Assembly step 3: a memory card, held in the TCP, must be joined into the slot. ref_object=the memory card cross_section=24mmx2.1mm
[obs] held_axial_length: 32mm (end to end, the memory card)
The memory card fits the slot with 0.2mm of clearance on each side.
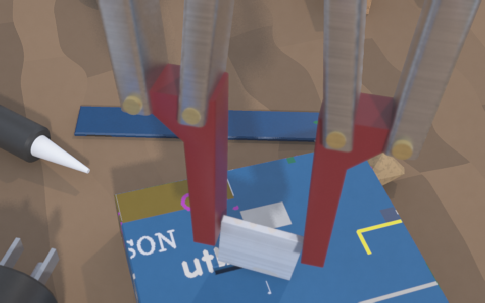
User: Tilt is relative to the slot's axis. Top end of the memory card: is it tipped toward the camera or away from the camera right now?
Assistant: toward

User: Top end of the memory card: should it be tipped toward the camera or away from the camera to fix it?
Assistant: away

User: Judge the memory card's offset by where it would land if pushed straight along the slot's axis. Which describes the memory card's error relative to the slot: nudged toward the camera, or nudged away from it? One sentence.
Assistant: It's nudged toward the camera.

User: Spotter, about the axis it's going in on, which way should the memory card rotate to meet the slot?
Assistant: Counterclockwise

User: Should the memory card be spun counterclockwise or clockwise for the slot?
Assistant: Counterclockwise

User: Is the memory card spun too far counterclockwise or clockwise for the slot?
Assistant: Clockwise

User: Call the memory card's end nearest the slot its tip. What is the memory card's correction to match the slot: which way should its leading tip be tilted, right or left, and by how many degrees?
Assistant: Right, 2 degrees

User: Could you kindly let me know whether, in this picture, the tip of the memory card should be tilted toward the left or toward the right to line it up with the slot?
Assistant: The tip should be tilted toward the right.

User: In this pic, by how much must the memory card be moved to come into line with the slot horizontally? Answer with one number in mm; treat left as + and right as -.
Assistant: +1.4 mm

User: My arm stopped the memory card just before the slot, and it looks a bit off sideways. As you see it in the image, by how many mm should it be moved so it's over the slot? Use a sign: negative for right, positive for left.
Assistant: +1.4 mm
